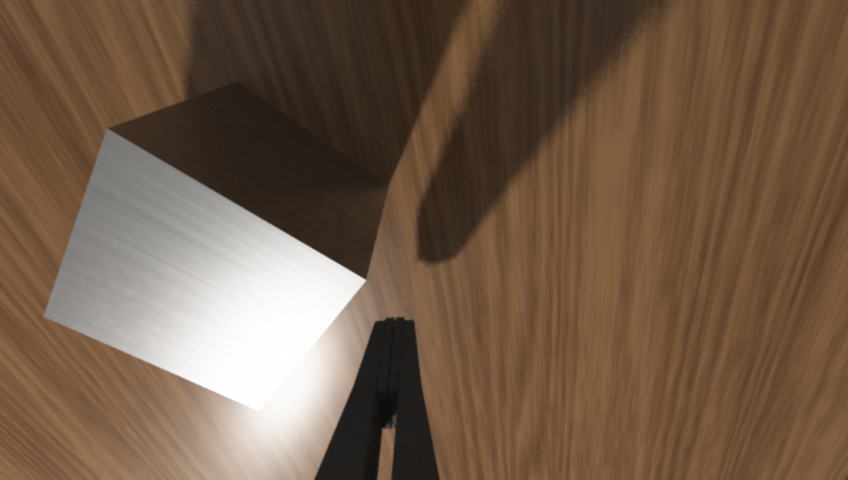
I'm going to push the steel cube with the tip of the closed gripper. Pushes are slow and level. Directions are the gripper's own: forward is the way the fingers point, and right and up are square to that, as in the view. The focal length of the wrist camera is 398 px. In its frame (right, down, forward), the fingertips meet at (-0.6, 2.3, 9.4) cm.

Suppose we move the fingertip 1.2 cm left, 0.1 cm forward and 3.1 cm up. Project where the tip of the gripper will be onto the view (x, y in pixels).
(325, 221)

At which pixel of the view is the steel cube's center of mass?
(247, 239)

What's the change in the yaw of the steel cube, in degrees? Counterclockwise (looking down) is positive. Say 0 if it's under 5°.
31
